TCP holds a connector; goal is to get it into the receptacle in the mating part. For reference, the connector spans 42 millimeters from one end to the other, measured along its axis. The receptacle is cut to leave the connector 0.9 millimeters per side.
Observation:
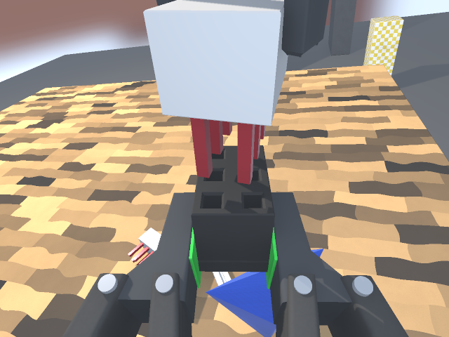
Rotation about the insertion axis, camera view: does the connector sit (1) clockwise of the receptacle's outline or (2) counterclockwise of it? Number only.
1

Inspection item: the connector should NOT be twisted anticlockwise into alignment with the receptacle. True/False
False

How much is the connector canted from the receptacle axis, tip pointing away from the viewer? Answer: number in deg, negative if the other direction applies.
0

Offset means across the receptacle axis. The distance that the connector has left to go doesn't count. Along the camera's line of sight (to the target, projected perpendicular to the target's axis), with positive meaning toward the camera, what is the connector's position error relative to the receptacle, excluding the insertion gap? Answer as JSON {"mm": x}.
{"mm": -2.6}

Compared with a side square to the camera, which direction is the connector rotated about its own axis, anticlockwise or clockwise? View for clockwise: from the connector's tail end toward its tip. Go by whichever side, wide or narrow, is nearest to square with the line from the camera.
Clockwise
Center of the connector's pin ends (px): x=234, y=153
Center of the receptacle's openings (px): x=232, y=174
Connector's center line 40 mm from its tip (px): x=233, y=10
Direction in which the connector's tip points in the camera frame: [0.03, 0.79, 0.62]
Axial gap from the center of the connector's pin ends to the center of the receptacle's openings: 6.6 mm
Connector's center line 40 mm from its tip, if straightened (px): x=233, y=10
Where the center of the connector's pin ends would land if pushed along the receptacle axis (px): x=234, y=169
